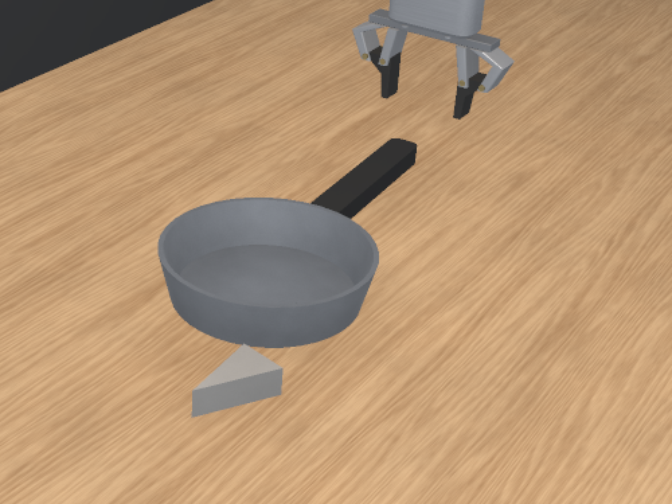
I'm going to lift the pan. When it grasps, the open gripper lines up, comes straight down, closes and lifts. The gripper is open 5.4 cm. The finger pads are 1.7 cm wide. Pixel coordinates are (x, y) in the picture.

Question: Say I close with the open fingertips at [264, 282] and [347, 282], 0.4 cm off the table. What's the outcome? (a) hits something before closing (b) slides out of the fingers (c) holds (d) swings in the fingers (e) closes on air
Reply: a
